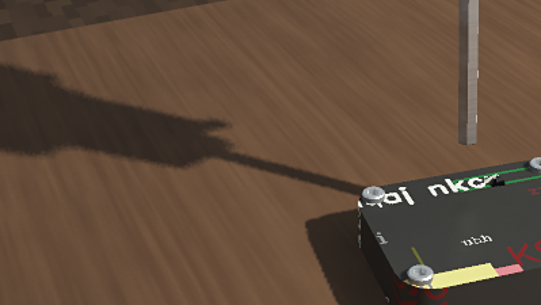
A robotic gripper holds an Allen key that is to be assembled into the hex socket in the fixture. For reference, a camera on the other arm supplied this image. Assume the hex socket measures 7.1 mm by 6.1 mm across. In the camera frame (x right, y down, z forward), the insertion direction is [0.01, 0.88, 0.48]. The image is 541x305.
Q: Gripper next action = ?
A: Swing the Allen key's top 6 degrees to the near side, pivoting on its tip. Roll it 6 degrees clockwise, as seen from its top. Shift the Allen key 9 mm right and 2 mm to the near side. Then guide it straight in.
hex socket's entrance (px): [495, 181]
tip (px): [467, 141]
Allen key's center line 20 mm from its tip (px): [468, 78]
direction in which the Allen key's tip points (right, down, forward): [0.03, 0.92, 0.38]
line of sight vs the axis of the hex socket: 58 degrees
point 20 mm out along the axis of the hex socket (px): [498, 122]
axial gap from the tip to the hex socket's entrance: 12 mm
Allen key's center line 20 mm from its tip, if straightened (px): [470, 81]
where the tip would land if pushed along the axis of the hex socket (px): [465, 175]
